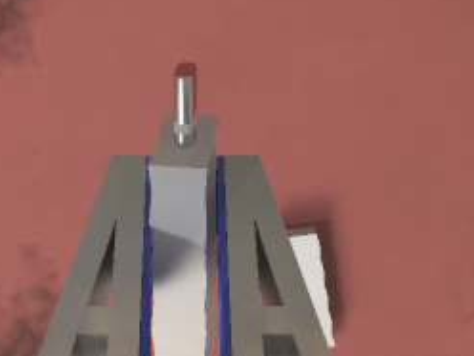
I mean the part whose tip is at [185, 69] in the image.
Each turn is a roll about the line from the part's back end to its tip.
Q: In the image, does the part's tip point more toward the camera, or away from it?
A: Toward
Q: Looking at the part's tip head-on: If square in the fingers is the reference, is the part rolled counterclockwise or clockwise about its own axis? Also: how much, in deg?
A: 7.5° clockwise
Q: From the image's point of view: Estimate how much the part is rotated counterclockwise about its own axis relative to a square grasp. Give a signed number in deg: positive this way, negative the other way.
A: -7.5
